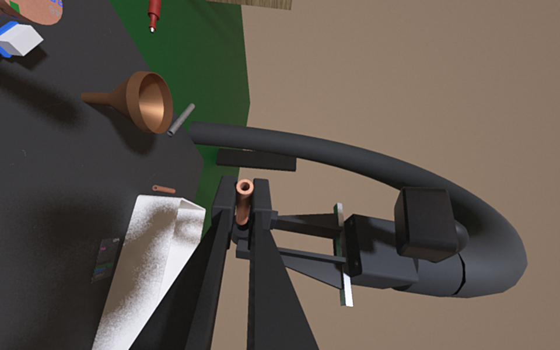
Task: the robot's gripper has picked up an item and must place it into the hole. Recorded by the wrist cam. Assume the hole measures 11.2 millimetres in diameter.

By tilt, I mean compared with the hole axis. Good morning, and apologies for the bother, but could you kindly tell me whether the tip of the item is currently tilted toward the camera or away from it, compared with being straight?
Away
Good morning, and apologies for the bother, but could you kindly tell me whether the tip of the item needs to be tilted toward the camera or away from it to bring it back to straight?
Toward
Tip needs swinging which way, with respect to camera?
Toward the camera.
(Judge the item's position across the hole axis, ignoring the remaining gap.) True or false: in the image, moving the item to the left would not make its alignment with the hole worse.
False
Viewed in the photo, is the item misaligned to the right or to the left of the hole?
Left
